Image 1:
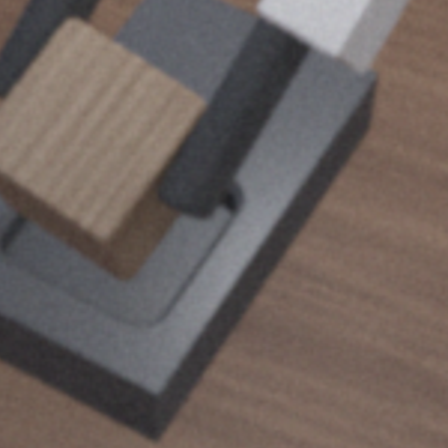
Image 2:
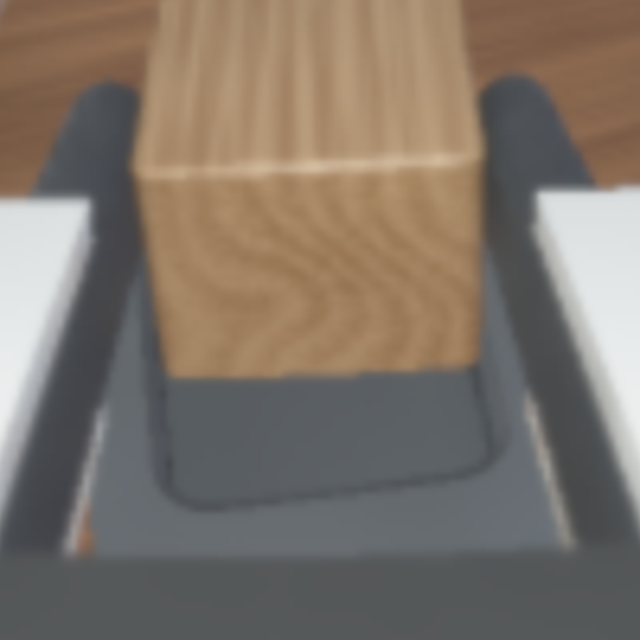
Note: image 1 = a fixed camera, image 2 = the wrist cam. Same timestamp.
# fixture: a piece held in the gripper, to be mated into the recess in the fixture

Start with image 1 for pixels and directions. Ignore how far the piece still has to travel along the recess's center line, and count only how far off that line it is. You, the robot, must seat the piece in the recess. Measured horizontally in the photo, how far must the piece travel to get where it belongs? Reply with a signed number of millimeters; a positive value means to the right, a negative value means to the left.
+1.2 mm

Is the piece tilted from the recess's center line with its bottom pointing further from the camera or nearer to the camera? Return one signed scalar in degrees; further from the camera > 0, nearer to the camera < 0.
14.9

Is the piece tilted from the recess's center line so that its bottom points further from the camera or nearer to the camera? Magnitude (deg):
14.9° further

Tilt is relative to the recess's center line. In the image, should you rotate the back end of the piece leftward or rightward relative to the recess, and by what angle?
Rightward, 9.3°

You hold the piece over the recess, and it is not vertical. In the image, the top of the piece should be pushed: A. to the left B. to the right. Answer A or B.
B

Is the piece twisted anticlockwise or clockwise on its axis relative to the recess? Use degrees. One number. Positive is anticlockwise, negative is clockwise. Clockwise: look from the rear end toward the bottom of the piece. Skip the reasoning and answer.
-6.8

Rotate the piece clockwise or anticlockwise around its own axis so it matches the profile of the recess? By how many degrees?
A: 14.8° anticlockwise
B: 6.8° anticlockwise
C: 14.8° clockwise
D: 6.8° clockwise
B

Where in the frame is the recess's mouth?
[117, 218]

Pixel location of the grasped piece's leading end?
[111, 176]

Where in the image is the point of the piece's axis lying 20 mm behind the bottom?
[95, 145]

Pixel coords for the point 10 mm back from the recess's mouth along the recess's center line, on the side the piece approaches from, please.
[117, 193]

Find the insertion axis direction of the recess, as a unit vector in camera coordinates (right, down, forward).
[0.00, 0.51, 0.86]

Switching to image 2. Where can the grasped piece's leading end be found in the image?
[321, 273]

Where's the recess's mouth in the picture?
[315, 338]

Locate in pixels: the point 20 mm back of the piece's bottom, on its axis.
[312, 147]

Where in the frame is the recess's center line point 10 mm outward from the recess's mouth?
[314, 302]

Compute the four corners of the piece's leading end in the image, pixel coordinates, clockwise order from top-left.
[189, 191], [451, 179], [475, 366], [170, 379]

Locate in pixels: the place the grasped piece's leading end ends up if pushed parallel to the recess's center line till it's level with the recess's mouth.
[322, 334]

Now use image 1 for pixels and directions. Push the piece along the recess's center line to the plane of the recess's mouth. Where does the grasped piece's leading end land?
[112, 217]
